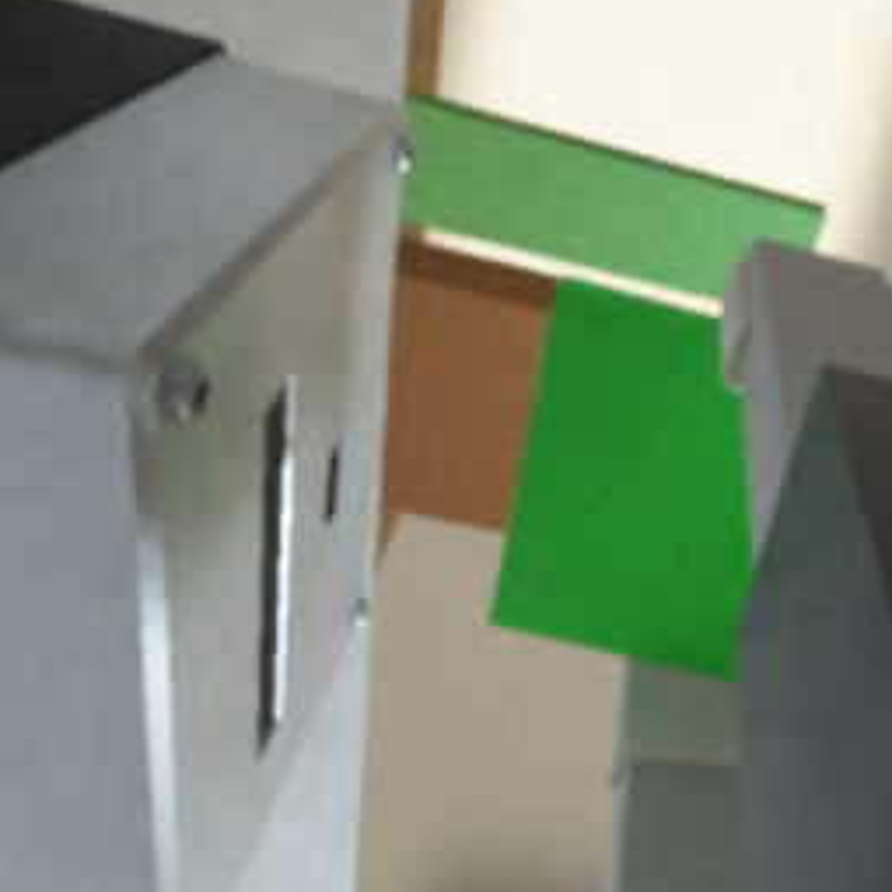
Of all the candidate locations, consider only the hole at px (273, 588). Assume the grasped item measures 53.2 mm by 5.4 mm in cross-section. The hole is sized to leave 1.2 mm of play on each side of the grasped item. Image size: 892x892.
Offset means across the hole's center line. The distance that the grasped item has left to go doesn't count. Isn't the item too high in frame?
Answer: Yes
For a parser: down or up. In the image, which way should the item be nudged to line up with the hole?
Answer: down
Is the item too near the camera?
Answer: No
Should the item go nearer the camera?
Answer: Yes
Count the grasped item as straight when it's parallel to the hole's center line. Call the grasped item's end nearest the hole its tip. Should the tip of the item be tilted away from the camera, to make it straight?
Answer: No
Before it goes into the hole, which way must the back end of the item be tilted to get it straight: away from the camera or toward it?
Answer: The back end must be tilted 3° away from the camera.
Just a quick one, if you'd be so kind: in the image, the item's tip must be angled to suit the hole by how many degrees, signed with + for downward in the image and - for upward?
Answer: +2°
